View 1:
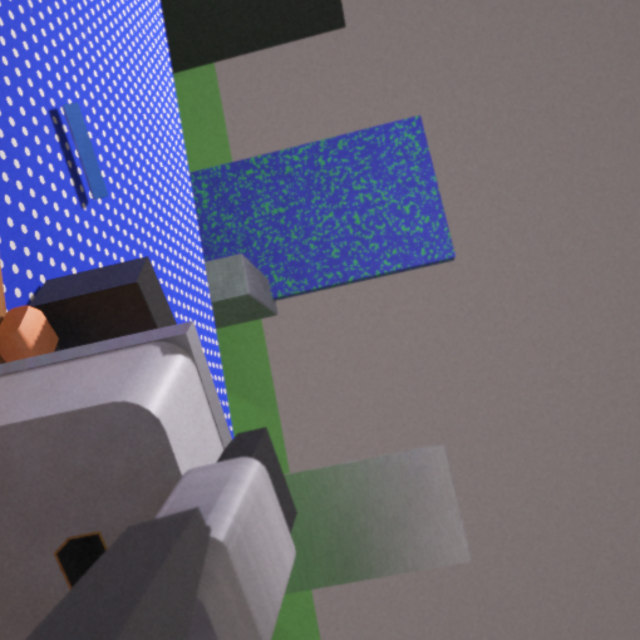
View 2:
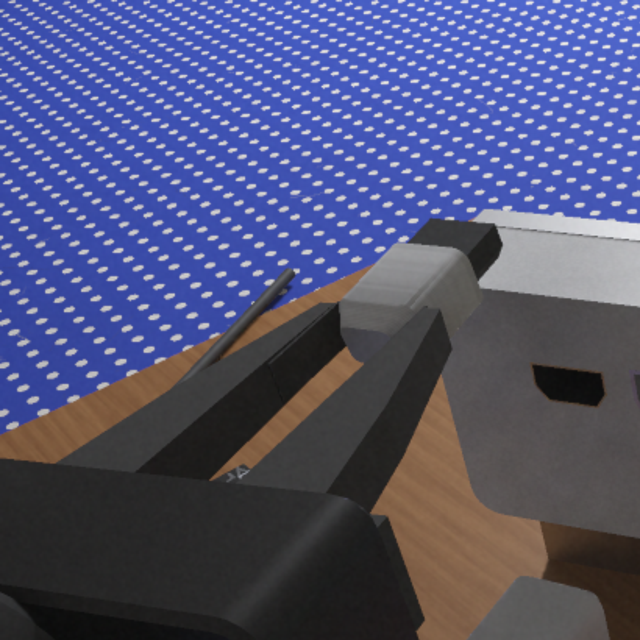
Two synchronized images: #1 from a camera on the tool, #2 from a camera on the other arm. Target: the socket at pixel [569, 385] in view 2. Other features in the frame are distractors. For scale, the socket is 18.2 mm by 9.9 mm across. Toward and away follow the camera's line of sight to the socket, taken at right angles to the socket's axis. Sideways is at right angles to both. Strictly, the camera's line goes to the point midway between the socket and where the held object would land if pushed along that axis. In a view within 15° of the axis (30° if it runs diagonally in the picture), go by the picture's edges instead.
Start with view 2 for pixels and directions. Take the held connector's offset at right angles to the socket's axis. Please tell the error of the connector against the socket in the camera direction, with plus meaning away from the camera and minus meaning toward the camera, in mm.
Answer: -18 mm
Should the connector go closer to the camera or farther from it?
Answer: Farther
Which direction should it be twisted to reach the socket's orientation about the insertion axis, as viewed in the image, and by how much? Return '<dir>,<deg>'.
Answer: clockwise,4
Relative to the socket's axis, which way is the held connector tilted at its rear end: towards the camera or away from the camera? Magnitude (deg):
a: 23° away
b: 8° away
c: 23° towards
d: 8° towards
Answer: b
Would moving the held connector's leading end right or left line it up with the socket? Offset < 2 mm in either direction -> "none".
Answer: right
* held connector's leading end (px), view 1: [258, 474]
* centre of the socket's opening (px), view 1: [91, 574]
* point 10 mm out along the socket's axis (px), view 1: [72, 614]
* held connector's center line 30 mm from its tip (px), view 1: [206, 589]
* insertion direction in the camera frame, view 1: [0.03, -0.33, 0.94]
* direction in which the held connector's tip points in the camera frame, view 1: [0.16, -0.28, 0.95]
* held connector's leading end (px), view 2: [469, 237]
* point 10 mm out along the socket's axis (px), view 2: [551, 410]
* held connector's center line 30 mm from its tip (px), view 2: [396, 319]
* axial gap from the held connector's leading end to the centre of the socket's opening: 2 mm
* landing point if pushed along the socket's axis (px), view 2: [474, 232]
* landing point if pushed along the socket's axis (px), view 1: [259, 467]
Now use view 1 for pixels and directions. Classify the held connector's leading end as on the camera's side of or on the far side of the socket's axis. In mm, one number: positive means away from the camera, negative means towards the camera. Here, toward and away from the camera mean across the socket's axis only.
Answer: -36
